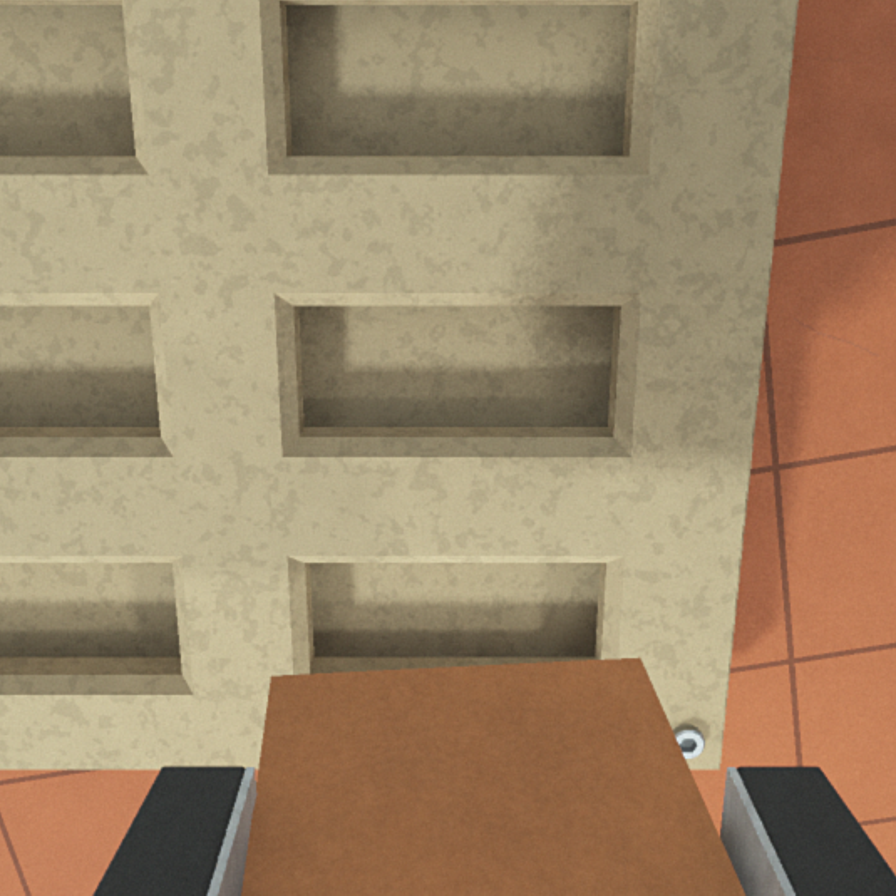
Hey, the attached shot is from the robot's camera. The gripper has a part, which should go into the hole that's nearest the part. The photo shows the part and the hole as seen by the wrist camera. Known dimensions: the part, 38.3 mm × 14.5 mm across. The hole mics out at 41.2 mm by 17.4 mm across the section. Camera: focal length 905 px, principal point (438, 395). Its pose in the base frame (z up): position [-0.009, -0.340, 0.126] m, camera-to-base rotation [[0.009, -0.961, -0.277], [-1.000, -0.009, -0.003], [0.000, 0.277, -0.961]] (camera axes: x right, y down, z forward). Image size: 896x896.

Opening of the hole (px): (455, 627)
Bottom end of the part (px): (457, 721)
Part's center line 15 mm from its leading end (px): (474, 838)
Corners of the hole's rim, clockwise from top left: (302, 569), (609, 569), (602, 682), (308, 682)
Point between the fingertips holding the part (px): (489, 848)
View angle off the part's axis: 43 degrees
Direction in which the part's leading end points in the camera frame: [-0.08, -0.38, 0.92]
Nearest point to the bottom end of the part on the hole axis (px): (460, 761)
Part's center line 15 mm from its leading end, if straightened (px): (461, 824)
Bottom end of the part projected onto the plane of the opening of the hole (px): (453, 594)
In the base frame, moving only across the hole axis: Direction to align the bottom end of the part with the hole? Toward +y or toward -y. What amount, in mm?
0.4 mm -y
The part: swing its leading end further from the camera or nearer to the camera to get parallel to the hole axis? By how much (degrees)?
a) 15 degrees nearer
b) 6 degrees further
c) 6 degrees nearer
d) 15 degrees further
b
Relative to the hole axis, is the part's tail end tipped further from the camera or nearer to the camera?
Further
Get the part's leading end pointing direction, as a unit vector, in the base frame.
[0.11, 0.08, -0.99]
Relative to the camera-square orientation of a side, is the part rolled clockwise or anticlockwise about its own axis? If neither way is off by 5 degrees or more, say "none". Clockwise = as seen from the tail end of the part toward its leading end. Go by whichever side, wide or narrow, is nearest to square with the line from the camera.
Clockwise
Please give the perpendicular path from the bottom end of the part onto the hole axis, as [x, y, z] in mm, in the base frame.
[-5.0, -0.4, 0.0]
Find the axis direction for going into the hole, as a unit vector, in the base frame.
[0.00, 0.00, -1.00]
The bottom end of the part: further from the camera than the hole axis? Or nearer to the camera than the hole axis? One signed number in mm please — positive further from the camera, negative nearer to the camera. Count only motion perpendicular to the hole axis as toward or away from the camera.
-5.0
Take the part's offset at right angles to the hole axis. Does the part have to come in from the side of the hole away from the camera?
No
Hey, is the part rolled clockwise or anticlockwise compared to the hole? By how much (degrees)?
0 degrees
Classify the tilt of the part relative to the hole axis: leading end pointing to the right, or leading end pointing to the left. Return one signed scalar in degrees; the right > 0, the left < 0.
-4
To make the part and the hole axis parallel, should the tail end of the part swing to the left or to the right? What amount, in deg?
4 degrees left
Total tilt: 8 degrees
